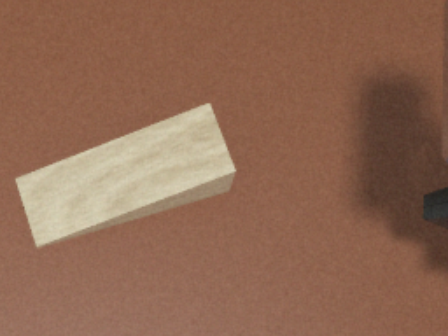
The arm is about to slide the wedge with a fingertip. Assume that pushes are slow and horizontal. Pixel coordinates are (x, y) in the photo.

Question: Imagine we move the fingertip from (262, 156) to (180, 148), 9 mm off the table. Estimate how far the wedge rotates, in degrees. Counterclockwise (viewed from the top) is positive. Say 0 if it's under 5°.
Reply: 9
